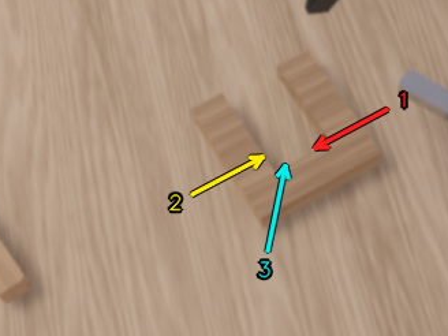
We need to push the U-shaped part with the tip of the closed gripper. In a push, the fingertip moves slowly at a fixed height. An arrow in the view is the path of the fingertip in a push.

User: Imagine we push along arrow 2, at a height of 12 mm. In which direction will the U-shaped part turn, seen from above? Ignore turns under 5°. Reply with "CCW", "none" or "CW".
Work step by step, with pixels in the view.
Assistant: The push goes from [192, 194] to [262, 157].
In the view, it goes mostly right.
The center of mass is at [290, 143].
The push's line passes through the center of mass.
Pushing right, through the center of mass, slides it with almost no turn.
Answer: none
